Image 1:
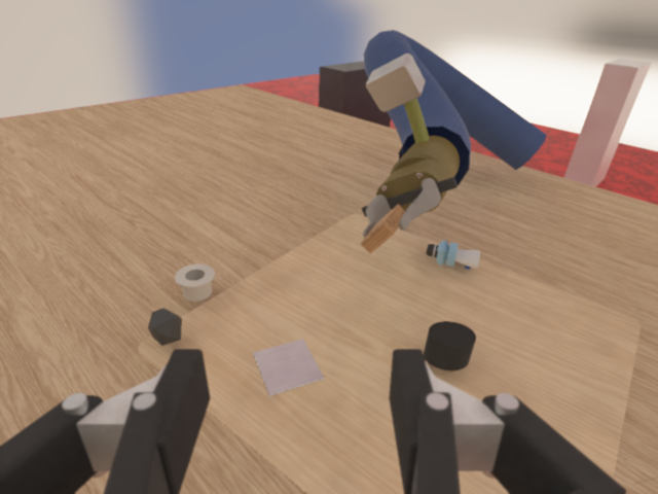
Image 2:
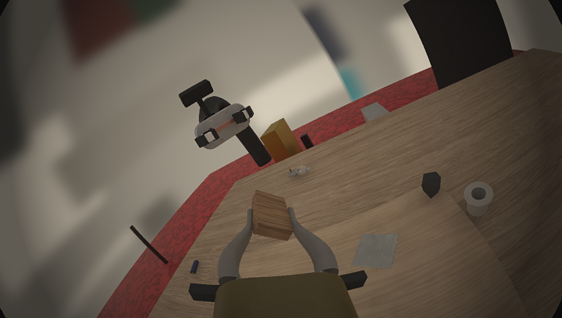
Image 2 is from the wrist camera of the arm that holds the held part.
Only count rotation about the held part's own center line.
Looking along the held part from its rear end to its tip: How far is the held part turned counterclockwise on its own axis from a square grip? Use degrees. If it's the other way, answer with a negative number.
-23

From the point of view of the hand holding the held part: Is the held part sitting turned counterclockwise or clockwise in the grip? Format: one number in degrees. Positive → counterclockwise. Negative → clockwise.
-23

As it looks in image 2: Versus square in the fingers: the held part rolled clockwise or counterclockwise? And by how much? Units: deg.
23 deg clockwise
